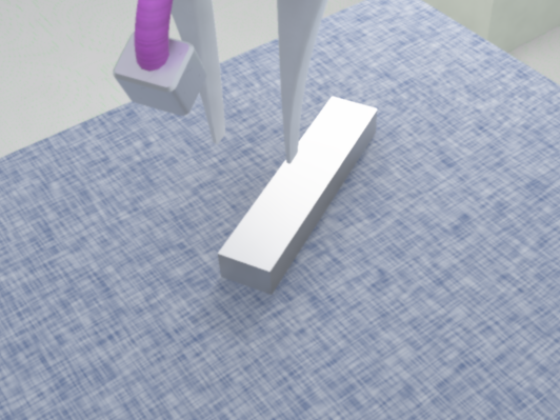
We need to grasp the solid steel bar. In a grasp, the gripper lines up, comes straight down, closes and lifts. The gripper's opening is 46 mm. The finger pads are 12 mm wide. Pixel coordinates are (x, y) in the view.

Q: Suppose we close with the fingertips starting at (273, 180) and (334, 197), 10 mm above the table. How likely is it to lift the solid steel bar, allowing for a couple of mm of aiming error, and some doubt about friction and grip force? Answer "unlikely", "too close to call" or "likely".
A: likely
